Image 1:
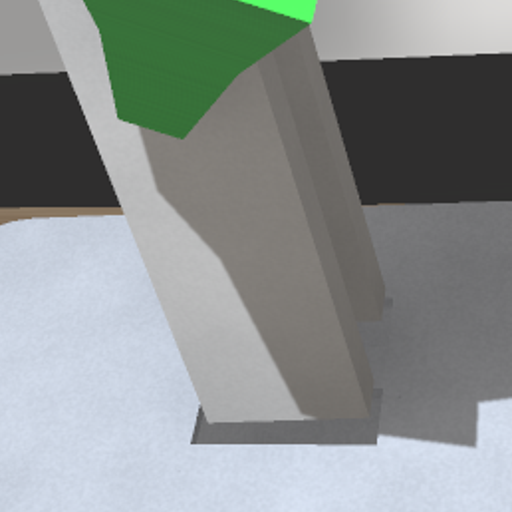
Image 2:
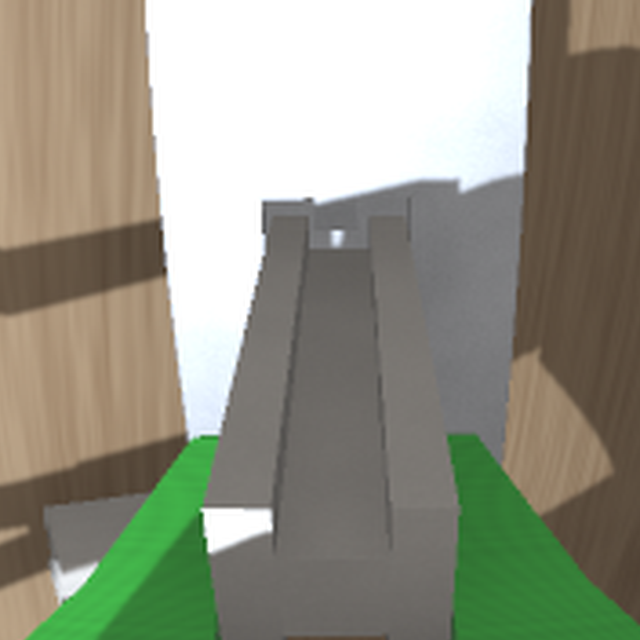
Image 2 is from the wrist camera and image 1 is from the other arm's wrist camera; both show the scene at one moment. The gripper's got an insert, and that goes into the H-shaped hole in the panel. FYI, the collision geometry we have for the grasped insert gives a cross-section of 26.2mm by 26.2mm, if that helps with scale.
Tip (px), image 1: (299, 353)
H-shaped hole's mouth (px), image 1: (295, 368)
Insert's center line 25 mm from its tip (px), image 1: (261, 242)
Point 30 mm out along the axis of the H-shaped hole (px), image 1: (259, 233)
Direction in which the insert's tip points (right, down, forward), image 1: [0.24, 0.84, 0.49]
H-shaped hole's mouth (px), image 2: (337, 266)
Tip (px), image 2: (339, 277)
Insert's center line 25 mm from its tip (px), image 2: (338, 333)
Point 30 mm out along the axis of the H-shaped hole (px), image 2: (336, 341)
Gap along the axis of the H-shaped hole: 2.8 mm
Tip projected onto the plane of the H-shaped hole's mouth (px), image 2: (339, 270)
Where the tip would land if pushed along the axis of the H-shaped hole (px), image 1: (302, 365)
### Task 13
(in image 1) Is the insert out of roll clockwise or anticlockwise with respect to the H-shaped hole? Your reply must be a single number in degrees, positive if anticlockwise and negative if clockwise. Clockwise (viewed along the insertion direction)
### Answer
-0.3
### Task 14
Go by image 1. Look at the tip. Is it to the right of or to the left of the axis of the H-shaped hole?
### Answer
Right
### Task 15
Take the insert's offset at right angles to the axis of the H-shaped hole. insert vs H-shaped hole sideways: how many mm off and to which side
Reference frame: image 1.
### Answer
1.2 mm, right
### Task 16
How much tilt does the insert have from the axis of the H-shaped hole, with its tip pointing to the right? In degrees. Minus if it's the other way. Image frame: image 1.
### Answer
+2.9
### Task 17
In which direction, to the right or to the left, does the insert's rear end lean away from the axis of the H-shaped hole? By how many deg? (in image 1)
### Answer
2.9 degrees left
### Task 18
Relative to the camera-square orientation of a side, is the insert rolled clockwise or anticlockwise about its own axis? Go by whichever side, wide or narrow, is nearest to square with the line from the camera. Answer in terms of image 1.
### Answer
Clockwise
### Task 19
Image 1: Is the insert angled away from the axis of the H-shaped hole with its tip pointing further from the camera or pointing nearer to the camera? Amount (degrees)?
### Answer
0.7 degrees nearer
